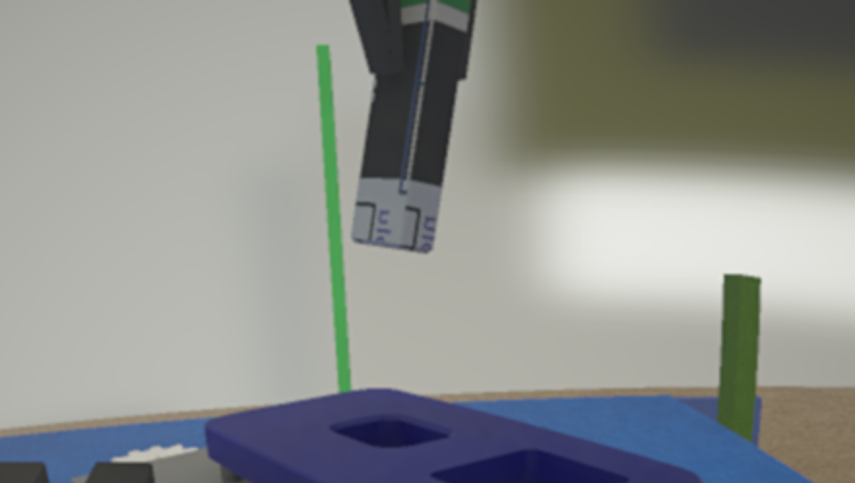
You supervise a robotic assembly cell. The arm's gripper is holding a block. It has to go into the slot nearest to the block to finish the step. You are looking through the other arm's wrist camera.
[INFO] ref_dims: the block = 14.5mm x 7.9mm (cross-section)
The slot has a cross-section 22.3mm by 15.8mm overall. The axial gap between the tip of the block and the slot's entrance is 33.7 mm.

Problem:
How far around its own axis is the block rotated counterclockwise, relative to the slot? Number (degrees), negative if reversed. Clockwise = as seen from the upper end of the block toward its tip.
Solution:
5.5

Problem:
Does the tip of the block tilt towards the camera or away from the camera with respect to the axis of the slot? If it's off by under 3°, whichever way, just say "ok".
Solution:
ok

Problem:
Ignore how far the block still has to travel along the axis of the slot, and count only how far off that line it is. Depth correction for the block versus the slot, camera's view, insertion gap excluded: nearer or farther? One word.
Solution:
farther

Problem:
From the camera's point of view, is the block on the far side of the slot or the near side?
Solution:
The near side

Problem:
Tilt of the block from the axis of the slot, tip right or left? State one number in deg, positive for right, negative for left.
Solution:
-11.3

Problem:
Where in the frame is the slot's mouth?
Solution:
(390, 429)

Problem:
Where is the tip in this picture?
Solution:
(390, 248)

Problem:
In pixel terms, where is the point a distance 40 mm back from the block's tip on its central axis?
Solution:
(422, 31)

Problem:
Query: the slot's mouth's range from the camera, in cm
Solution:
14.7 cm

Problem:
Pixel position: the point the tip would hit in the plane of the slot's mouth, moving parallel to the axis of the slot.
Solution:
(399, 432)
